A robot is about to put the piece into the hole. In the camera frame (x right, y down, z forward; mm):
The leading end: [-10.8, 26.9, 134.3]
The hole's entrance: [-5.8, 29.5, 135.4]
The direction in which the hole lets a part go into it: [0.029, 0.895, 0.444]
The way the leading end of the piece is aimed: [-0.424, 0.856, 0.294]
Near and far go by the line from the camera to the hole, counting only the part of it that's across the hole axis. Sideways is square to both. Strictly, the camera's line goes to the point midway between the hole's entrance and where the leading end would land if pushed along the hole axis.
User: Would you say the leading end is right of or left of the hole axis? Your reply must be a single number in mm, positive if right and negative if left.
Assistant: -5

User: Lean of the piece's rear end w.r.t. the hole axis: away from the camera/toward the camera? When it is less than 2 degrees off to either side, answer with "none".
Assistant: away

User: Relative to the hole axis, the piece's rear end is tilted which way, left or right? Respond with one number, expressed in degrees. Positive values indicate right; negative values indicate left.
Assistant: 27

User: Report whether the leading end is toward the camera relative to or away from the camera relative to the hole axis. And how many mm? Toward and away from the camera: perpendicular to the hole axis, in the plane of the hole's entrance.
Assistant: away, 1 mm
